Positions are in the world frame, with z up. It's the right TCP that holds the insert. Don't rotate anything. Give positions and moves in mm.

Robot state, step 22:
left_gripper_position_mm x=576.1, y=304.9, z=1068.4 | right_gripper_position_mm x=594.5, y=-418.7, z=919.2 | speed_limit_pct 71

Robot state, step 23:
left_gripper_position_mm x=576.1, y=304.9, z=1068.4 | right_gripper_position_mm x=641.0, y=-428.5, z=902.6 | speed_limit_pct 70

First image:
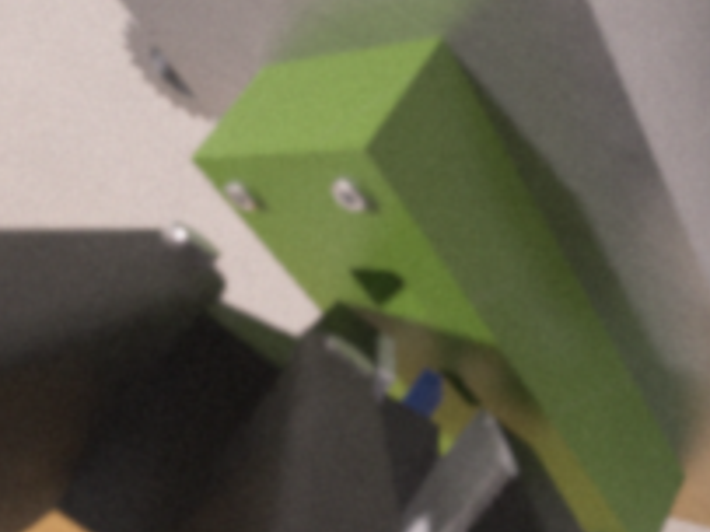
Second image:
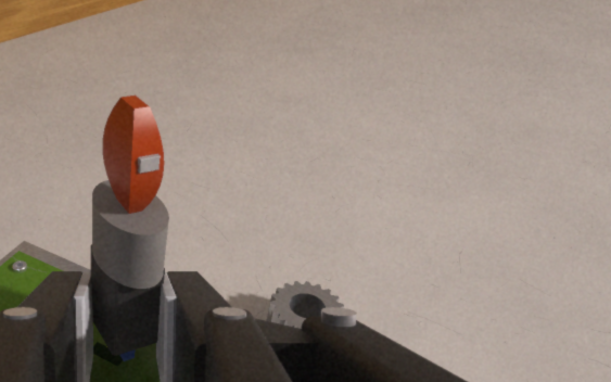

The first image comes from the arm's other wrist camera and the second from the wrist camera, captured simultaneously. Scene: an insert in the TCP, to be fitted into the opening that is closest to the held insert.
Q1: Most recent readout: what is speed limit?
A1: 70%
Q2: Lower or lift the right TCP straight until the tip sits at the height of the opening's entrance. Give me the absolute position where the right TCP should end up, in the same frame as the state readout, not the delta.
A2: x=641.0, y=-428.5, z=901.0
